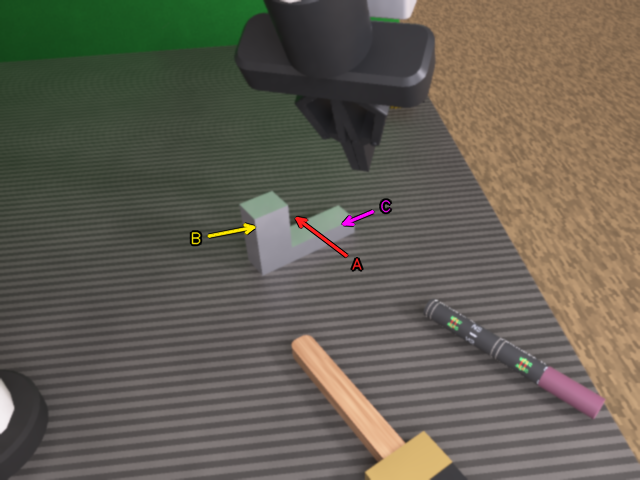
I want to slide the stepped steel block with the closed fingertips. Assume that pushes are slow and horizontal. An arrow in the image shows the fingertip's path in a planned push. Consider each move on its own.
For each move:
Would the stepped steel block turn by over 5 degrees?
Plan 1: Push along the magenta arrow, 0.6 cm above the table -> No.
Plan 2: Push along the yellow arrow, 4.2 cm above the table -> No.
